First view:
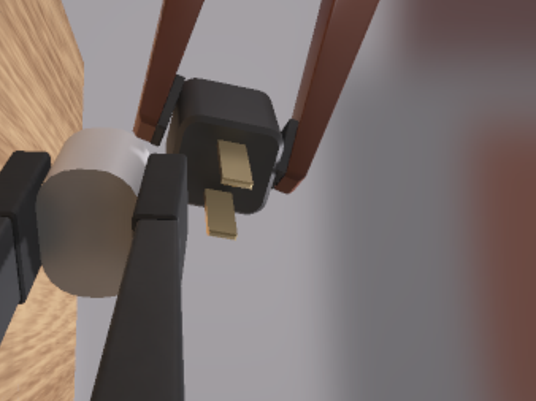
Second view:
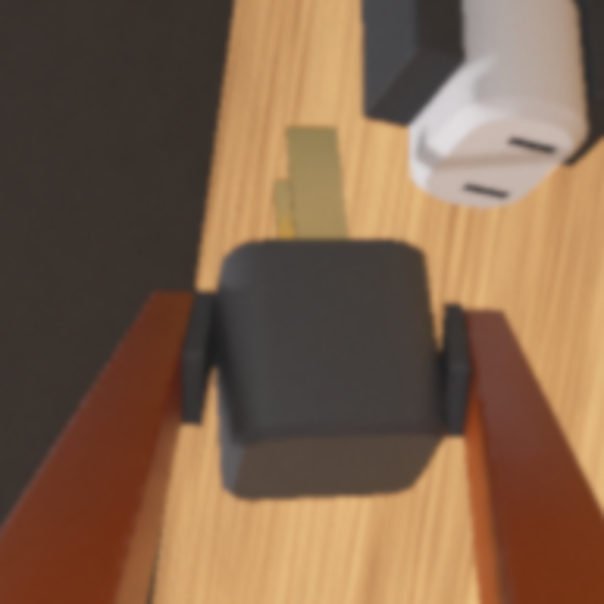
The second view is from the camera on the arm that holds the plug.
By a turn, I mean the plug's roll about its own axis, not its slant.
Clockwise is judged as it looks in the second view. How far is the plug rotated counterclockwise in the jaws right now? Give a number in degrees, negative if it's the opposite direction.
-7
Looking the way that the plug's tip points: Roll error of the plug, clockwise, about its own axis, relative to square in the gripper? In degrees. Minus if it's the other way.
7
